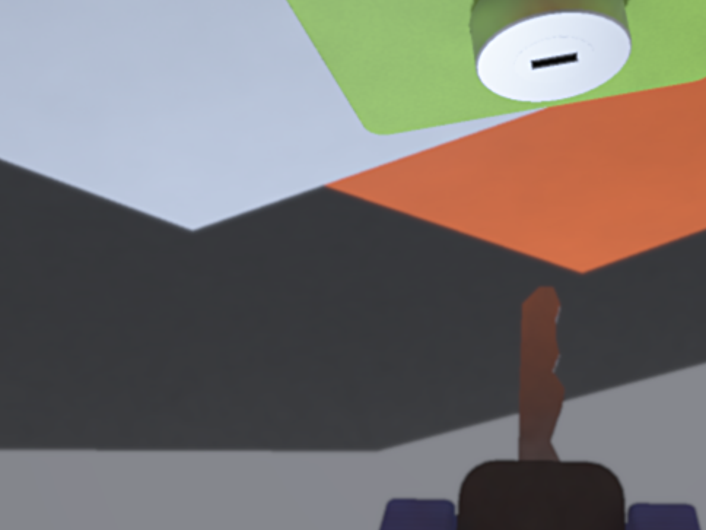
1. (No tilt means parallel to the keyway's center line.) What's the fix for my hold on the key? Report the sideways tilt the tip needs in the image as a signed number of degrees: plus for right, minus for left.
-10°
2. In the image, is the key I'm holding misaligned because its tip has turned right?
Yes
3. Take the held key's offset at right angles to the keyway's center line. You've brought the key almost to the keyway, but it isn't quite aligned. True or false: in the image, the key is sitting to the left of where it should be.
True
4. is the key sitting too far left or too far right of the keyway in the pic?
too far left
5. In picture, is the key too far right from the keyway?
No
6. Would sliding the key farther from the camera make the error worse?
Yes
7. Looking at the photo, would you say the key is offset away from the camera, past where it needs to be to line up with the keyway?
Yes
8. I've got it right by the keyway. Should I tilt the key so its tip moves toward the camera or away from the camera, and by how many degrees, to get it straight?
Tip toward the camera, 3°
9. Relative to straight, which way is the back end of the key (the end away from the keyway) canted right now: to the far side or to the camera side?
Camera side
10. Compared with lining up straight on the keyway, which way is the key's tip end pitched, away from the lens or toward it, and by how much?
Away from the lens, 3°
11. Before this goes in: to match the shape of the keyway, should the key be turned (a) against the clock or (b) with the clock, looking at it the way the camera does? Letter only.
a
